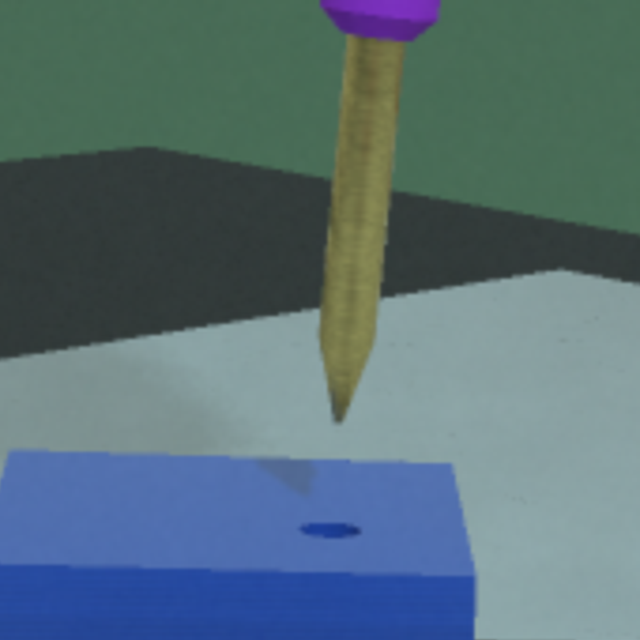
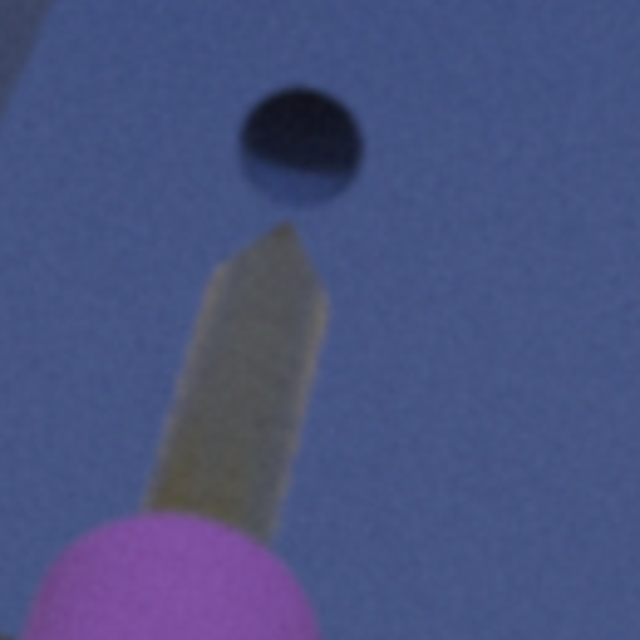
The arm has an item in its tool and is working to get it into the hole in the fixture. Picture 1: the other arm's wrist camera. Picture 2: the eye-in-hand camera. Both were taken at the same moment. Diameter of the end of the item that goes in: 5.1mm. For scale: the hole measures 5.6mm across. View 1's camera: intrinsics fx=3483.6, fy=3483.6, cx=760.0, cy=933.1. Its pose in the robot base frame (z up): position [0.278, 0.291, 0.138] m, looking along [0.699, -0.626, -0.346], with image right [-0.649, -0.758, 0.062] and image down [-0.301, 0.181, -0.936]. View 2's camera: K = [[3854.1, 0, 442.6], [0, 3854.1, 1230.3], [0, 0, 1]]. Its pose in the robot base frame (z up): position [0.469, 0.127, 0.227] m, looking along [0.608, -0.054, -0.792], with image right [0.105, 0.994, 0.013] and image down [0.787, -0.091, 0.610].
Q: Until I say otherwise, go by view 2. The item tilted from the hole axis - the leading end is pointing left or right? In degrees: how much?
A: right, 5°
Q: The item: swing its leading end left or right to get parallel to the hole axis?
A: left
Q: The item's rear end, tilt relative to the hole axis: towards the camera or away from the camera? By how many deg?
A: away, 1°
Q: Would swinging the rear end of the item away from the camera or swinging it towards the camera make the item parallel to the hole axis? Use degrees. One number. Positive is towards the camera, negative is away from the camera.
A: 1
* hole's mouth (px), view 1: (330, 530)
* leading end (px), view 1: (338, 423)
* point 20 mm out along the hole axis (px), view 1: (334, 310)
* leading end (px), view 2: (286, 230)
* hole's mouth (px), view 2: (300, 148)
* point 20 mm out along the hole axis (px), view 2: (292, 339)
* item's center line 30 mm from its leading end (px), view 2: (196, 565)
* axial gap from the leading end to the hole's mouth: 10 mm
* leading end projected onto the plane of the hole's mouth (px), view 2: (291, 140)
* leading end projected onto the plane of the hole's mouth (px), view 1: (336, 530)
